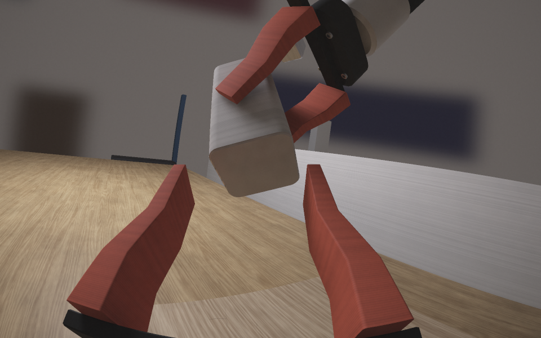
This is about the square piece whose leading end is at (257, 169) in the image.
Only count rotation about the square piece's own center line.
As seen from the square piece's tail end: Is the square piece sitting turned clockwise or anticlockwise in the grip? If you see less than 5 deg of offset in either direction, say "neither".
Anticlockwise
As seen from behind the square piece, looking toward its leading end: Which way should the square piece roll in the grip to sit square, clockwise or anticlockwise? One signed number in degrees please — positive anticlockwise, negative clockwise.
-16
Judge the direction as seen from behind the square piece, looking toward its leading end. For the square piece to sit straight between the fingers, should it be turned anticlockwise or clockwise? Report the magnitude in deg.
Clockwise, 16 deg
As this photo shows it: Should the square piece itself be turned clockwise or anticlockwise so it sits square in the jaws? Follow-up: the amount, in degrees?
Anticlockwise, 16 deg
